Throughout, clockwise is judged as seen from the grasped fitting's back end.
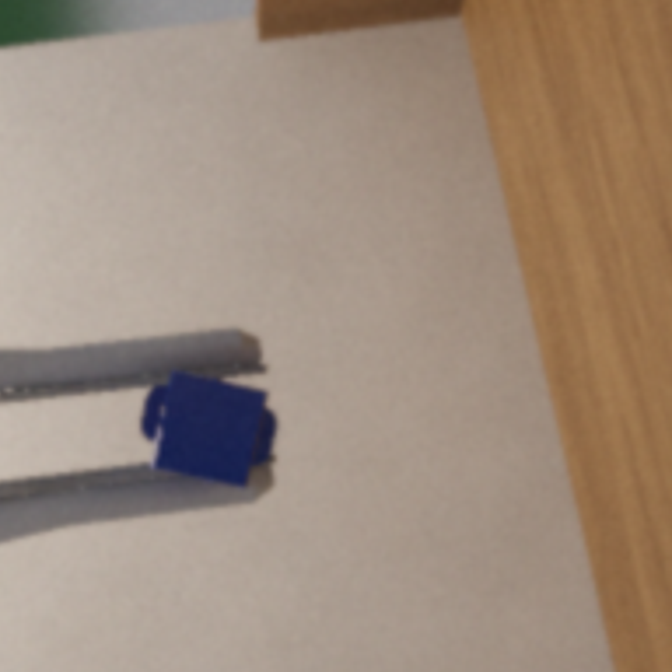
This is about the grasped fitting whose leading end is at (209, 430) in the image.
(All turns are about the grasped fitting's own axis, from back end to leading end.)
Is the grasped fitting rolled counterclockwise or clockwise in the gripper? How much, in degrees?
Counterclockwise, 19 degrees
